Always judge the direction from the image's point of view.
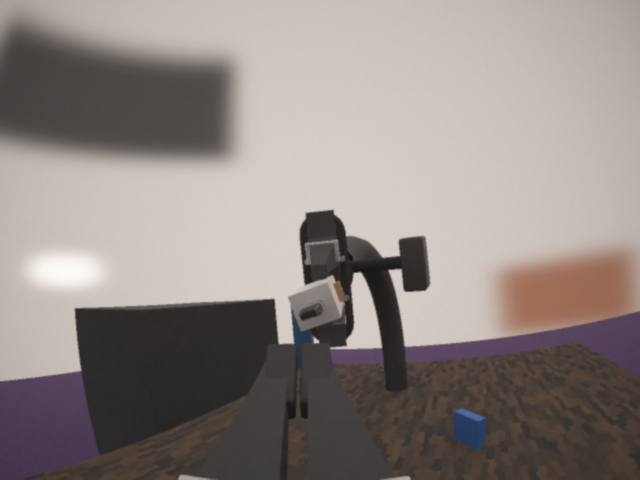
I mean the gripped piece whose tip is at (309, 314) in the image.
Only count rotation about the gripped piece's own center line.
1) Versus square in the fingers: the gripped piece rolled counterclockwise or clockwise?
Counterclockwise

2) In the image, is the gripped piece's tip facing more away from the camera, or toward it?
Toward
